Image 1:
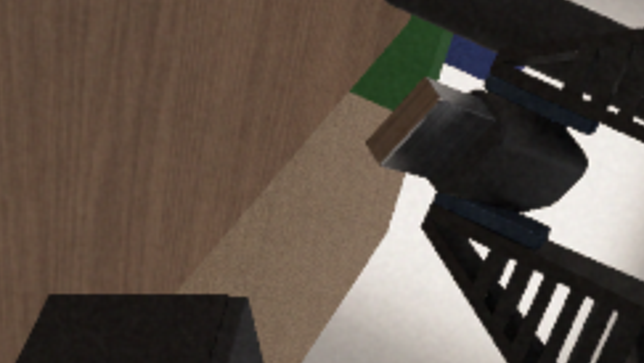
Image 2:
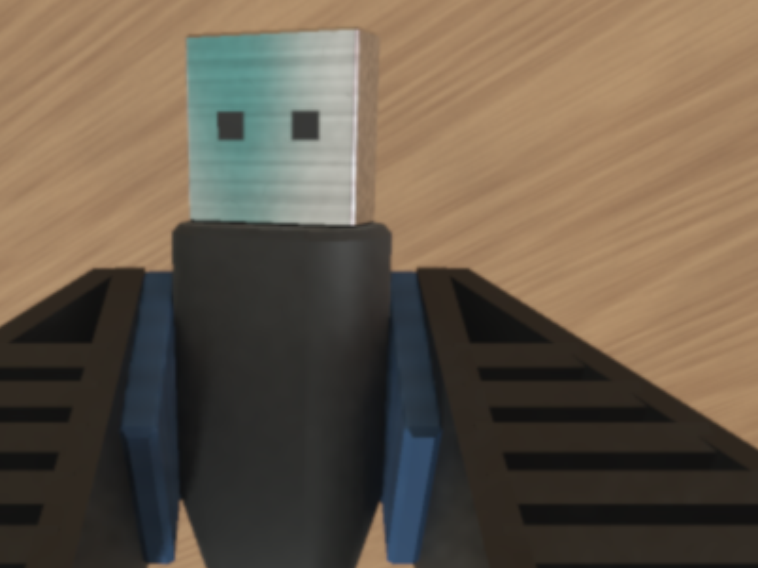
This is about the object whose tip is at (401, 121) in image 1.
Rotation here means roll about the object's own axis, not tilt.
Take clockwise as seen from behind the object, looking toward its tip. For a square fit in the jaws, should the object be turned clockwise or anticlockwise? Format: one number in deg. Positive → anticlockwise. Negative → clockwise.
-24
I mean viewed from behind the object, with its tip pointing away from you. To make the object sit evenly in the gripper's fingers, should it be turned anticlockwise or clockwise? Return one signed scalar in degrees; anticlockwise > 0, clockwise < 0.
-24
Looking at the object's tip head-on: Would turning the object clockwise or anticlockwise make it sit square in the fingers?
Anticlockwise
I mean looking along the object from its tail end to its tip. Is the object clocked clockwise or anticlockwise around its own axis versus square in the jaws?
Anticlockwise
